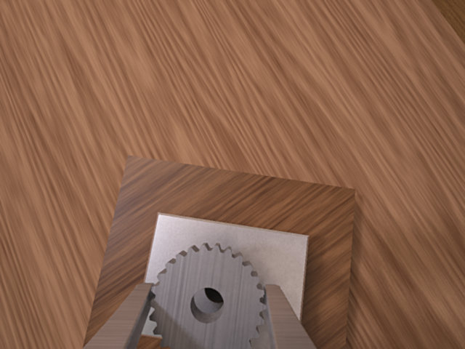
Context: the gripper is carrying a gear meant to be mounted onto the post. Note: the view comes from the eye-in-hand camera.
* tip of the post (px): [218, 288]
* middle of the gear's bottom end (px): [209, 297]
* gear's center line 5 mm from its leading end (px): [208, 302]
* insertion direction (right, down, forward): [0.00, 0.19, 0.98]
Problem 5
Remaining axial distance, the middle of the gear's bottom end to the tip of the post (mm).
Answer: Hard to tell from nearly end-on: about 3 to 14 mm. A look from the side would settle it.
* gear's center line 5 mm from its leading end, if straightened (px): [208, 301]
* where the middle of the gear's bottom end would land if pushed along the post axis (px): [210, 293]
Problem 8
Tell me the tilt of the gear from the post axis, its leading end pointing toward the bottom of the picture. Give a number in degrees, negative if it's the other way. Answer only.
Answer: -2.3
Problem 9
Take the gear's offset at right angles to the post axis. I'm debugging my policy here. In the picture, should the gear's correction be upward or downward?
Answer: Upward
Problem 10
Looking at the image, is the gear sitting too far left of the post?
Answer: Yes
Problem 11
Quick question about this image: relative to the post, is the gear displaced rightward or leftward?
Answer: It's displaced leftward.
